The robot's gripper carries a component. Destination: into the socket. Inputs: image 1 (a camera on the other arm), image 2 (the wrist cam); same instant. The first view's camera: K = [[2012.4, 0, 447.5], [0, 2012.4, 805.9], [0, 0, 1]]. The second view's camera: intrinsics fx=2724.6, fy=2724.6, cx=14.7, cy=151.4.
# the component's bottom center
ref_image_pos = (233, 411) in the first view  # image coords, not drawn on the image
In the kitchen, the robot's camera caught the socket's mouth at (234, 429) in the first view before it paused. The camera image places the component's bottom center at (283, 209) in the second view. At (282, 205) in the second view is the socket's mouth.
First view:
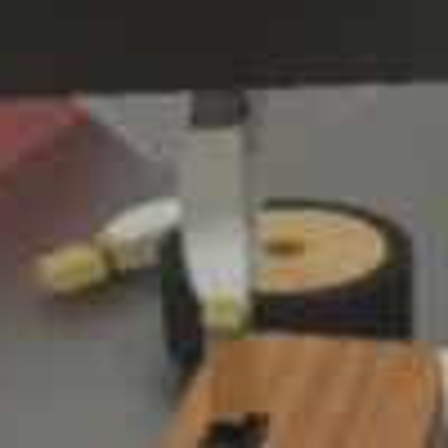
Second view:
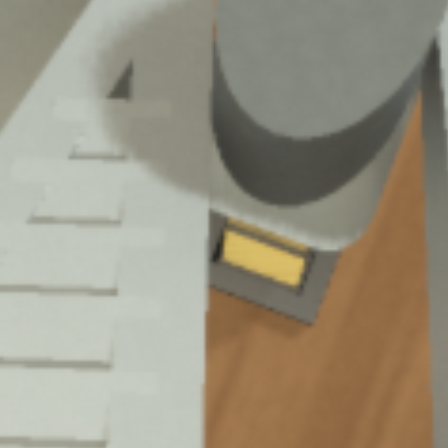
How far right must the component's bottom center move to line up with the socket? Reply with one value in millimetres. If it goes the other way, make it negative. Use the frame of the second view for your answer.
0.0
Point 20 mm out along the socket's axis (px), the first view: (224, 294)
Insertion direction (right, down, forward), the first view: [0.00, 0.79, 0.62]

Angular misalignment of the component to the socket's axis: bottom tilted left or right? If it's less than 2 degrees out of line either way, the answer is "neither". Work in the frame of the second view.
neither

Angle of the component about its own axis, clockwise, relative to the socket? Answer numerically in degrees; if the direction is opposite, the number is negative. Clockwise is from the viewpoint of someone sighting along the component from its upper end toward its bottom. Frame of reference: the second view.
0

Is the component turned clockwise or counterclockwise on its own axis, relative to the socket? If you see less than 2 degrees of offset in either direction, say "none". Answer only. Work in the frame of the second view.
none
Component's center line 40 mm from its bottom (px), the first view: (216, 115)
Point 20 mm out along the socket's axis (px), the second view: (289, 177)

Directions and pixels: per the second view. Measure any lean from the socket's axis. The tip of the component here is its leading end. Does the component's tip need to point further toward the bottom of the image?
No

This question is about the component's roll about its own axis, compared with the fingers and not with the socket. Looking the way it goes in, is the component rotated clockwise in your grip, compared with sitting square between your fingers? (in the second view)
Yes

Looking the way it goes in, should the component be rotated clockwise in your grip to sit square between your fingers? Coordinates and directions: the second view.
No
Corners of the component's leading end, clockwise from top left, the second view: (272, 131), (344, 158), (296, 287), (222, 260)

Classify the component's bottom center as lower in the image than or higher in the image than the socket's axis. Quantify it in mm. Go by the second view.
Lower, 0.4 mm
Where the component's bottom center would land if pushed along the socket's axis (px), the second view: (283, 213)
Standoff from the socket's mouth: 3.0 mm
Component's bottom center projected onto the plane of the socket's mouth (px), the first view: (234, 431)
